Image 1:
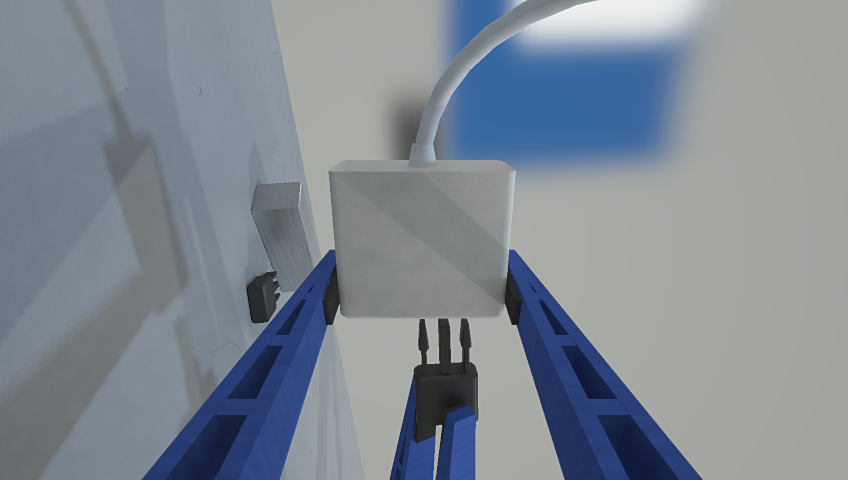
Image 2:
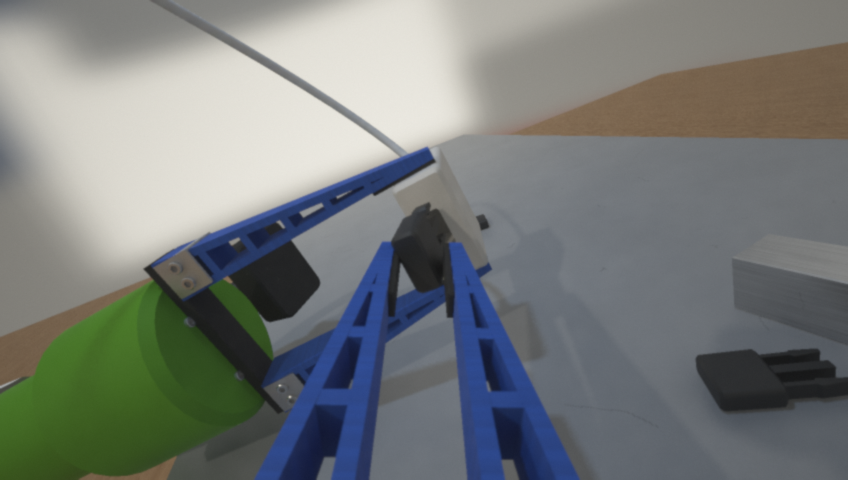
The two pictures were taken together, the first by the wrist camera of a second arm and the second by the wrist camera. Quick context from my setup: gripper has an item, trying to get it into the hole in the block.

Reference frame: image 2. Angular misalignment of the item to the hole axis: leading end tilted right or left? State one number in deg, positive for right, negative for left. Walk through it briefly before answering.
Leading end at (430,221)
30 mm back along its center line: (419,255)
If it were straight, that would be at (428,254)
The difference has a component of 9.3 px left
At about 3.04 px/mm, that's 9.3 / 3.04 = 3.1 mm
Its back end leans asin(3.1 / 30) = 6° that way, so its leading end points right
Answer: 6
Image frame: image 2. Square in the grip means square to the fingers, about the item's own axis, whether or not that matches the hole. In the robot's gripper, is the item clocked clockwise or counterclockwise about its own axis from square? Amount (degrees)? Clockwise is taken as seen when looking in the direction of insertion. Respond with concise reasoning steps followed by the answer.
Across its leading end, its midline runs from (423,224) to (438,219)
Square in the fingers, that would run from (423,221) to (438,222)
So it's rolled about 27° counterclockwise
Answer: counterclockwise, 27°
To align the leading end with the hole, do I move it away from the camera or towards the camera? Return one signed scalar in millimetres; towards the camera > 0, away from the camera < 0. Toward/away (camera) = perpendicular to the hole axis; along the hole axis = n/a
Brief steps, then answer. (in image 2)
Image 2: leading end at (430,221), hole at (439,230)
Image 1: leading end at (443,321), hole at (422,305)
Let g be the gap along the axis, d the offset away from image 2's camera, and s the offset to the right in image 2
s ≈ -3.7 mm
In image 2 it looks -3.3 mm out along the axis: 0.38 g + 0.92 d + 0.03 s = -3.3
In image 1 it looks 5.4 mm out along the axis: 0.87 g + 0.24 d - 0.42 s = 5.4
Solving: g = 6.1 mm, d = -6.0 mm
Answer: -6.0
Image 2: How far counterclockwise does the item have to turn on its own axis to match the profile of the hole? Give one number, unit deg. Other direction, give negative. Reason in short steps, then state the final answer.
Across its leading end, its midline runs from (423,224) to (438,219)
Matched to the hole, that would run from (424,225) to (437,218)
So it's rolled about 2° clockwise
Answer: 2
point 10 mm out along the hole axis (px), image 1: (422,331)
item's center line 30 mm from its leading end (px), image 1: (446,400)
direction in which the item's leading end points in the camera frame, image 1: [-0.04, -0.97, -0.26]
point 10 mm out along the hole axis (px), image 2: (439,239)
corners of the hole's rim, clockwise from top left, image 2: (421,215), (437,207), (457,244), (442,251)
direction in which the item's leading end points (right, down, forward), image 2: [0.14, -0.42, 0.90]
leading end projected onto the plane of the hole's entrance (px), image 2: (431,216)
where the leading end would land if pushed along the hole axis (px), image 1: (444,305)
